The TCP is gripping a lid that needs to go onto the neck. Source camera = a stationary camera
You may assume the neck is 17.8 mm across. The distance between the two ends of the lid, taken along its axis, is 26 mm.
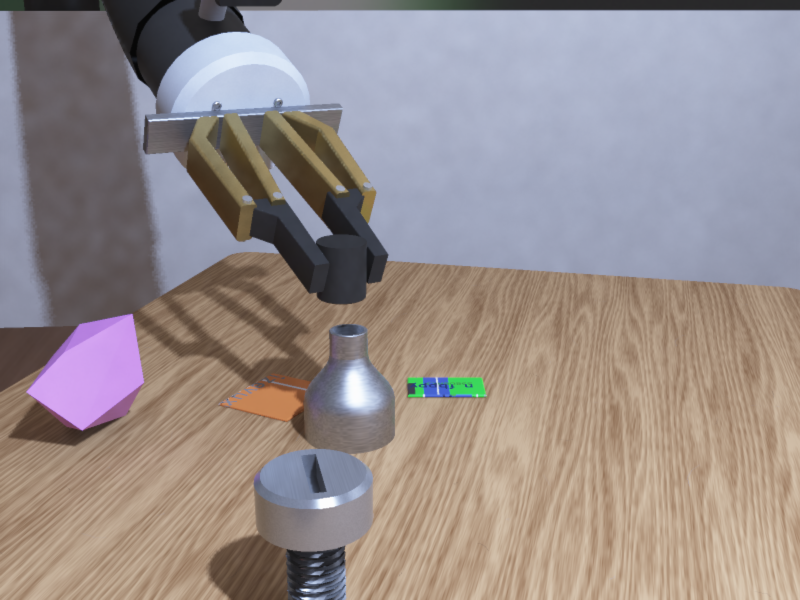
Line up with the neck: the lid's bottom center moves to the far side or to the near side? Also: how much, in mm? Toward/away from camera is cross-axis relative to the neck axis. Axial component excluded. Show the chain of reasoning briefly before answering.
Bottom at [341, 296], neck at [348, 329]
Gap along the axis ≈ 15.8 mm
Pushed straight on, it lands at [342, 329]
Its miss has a component of 0.8 px to the far side
Scale that way ≈ 0.72 px/mm
Offset = 0.8 / 0.72 = 1.1 mm
So: 1.1 mm to the near side

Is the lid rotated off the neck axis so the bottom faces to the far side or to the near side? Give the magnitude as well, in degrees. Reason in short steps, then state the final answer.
Bottom at [341, 296]
20 mm back along its center line: [341, 254]
If it were straight, that would be at [340, 253]
The difference has a component of 0.4 px to the near side
At about 0.56 px/mm, that's 0.4 / 0.56 = 0.7 mm
Its top leans asin(0.7 / 20) = 2° that way, so its bottom points to the far side
So: 2° to the far side
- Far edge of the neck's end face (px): [348, 323]
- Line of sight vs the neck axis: 71°
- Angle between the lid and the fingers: 67°
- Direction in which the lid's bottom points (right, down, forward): [-0.02, 0.94, 0.34]
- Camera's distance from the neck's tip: 42.9 cm
